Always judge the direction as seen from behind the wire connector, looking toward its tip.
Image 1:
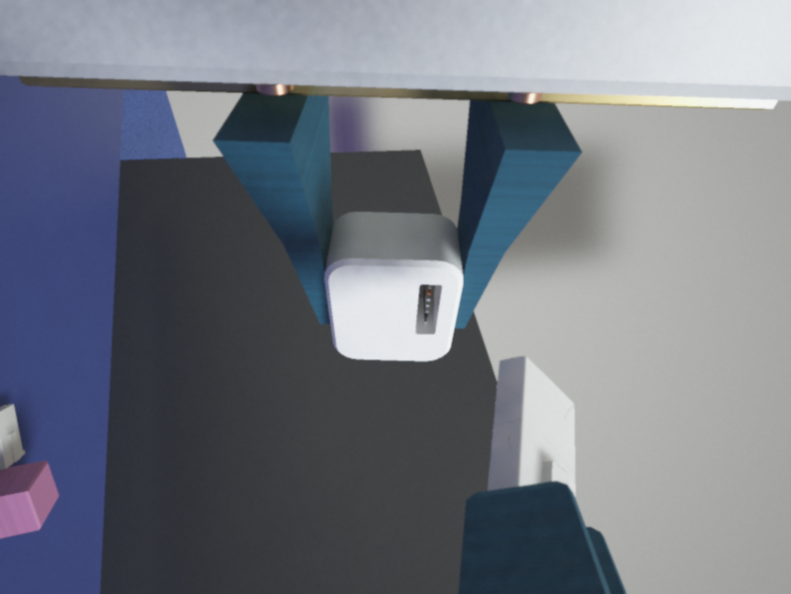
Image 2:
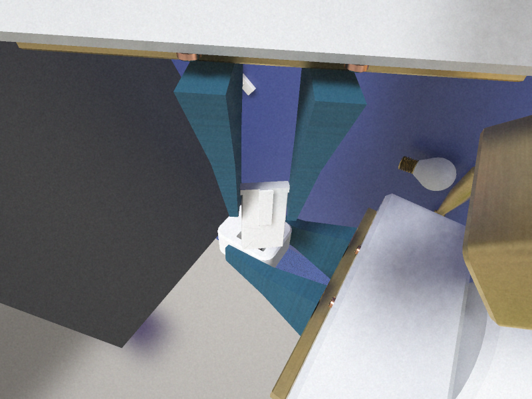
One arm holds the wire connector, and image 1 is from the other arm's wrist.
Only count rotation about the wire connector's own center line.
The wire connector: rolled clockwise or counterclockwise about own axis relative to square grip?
Counterclockwise
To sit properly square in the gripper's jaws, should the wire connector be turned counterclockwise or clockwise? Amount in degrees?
12 degrees clockwise
